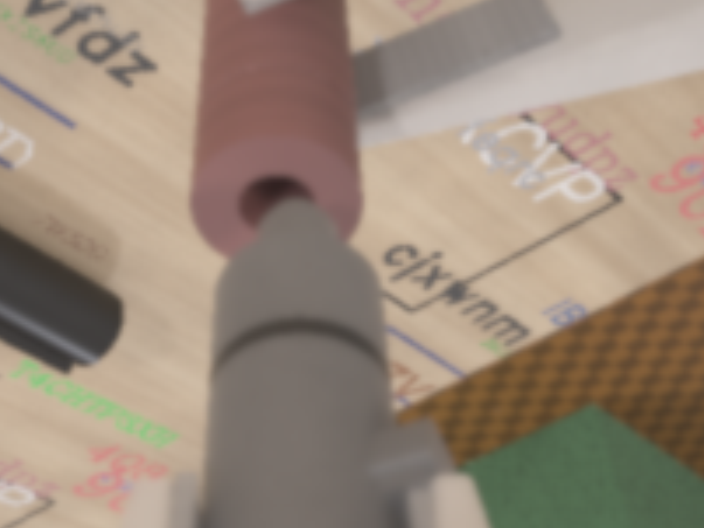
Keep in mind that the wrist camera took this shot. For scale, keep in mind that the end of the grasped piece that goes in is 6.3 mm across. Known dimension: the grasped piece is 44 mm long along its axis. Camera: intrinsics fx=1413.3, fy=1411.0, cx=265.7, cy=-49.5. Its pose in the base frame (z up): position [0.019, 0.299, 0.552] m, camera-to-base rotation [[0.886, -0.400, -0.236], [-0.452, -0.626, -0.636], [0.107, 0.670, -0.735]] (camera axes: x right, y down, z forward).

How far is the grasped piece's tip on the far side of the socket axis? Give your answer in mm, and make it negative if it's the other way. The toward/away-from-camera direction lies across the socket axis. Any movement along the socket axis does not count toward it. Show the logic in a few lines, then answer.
Tip at (297, 221), socket at (276, 205)
Gap along the axis ≈ 6.0 mm
Pushed straight in, it lands at (296, 173)
Its miss has a component of 31.9 px nearer to the camera
Scale that way ≈ 9.39 px/mm
Offset = 31.9 / 9.39 = 3.4 mm
=> -3.4
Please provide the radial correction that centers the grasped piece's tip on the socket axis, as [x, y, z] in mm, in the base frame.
[-3.0, -2.2, 0.6]
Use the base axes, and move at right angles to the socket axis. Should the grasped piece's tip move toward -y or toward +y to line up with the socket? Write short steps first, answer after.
Move to the right ≈ -1.6 mm, along [0.89, -0.44, 0.11]
Move further from the camera ≈ 3.4 mm, along [-0.45, -0.87, 0.21]
y: -1.6 × -0.44 + 3.4 × -0.87 = -2.3 mm
=> -y
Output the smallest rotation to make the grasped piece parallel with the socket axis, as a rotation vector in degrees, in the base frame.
[2, -1, 0]
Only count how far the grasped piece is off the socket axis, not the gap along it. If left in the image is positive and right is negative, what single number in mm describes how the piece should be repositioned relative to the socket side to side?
+1.6 mm
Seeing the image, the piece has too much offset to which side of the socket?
The right
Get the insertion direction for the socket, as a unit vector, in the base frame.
[0.00, -0.24, -0.97]
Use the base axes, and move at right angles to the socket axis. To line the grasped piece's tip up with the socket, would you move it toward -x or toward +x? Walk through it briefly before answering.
Move to the right ≈ -1.6 mm, along [0.89, -0.44, 0.11]
Move further from the camera ≈ 3.4 mm, along [-0.45, -0.87, 0.21]
x: -1.6 × 0.89 + 3.4 × -0.45 = -3.0 mm
=> -x
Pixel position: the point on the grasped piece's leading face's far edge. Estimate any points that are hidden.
(297, 243)
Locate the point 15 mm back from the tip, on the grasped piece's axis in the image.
(299, 357)
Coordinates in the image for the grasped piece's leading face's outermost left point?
(269, 221)
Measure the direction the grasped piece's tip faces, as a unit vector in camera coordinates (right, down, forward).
[0.01, -0.46, 0.89]
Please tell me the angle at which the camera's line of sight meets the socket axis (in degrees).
40
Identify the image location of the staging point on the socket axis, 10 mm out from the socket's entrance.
(276, 289)
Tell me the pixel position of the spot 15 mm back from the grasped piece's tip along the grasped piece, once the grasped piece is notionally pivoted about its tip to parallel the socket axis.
(300, 364)
